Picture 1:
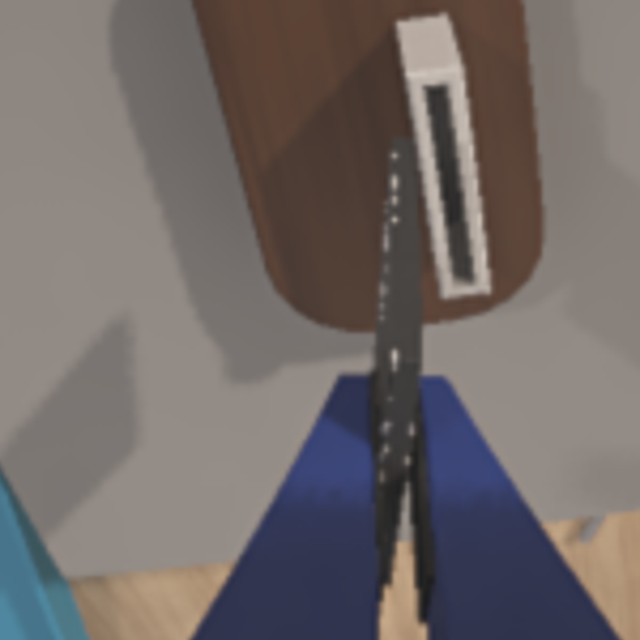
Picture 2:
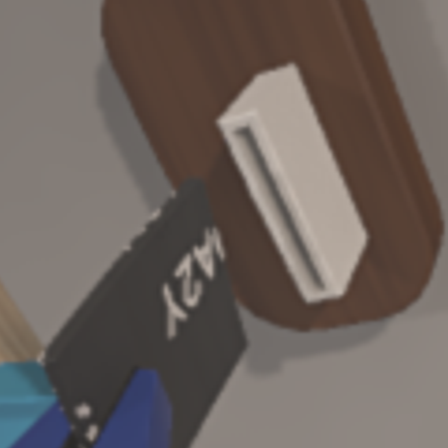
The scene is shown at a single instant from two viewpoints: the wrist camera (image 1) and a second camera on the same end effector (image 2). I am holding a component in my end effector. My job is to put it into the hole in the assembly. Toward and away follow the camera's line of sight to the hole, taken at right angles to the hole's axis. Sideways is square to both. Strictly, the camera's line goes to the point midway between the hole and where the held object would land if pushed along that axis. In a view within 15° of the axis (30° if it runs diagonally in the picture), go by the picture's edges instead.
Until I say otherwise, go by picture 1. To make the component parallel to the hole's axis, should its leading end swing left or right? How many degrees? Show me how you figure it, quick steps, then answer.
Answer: Leading end at [393, 248]
30 mm back along its center line: [392, 467]
If it were straight, that would be at [413, 472]
The difference has a component of 19.9 px left
At about 13.31 px/mm, that's 19.9 / 13.31 = 1.5 mm
Its tail end leans asin(1.5 / 30) = 3° that way, so its leading end points right
Final answer: 3° left
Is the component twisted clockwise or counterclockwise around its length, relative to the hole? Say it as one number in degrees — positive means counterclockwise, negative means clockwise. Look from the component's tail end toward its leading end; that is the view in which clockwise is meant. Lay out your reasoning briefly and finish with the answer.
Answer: Across its leading end, its midline runs from [383, 247] to [404, 249]
Matched to the hole, that would run from [383, 249] to [404, 246]
So it's rolled about 13° clockwise
Final answer: -13
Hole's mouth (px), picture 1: [451, 191]
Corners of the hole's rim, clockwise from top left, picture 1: [422, 86], [448, 82], [476, 285], [453, 288]
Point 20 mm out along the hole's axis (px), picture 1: [473, 310]
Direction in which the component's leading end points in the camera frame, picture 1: [0.07, -0.68, 0.73]
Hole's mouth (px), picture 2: [280, 213]
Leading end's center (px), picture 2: [219, 264]
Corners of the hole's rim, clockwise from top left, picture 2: [231, 130], [249, 125], [327, 290], [310, 293]
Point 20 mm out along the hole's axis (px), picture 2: [222, 314]
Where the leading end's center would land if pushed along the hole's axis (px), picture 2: [240, 231]
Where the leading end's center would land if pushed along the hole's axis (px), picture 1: [390, 208]
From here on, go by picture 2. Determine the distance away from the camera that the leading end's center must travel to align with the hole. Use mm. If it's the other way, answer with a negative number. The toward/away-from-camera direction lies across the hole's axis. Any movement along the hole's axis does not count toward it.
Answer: -5.7
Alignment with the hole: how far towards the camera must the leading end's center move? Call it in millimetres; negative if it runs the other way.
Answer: +5.7
